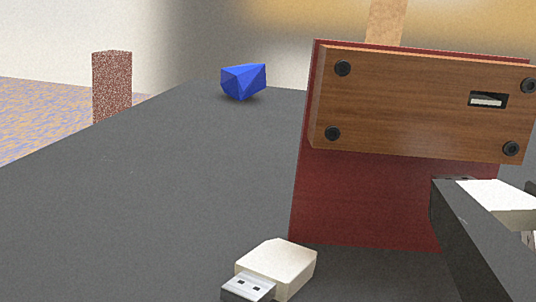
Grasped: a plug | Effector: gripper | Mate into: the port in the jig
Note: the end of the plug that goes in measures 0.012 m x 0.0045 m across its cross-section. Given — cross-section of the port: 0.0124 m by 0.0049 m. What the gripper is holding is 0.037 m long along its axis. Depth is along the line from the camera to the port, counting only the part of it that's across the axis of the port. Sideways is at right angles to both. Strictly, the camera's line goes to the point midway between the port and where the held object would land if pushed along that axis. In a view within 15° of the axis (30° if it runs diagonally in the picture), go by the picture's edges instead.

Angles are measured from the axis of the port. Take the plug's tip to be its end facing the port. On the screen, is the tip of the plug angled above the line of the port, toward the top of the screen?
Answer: No
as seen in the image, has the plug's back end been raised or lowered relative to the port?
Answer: it's been raised.
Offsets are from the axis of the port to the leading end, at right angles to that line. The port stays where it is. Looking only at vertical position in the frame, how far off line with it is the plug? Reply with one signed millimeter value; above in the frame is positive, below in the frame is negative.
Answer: -27 mm
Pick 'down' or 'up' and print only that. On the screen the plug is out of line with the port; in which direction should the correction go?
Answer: up
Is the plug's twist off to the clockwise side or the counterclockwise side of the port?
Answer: counterclockwise
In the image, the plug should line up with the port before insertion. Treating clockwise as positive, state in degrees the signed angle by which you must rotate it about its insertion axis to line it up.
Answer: +6°
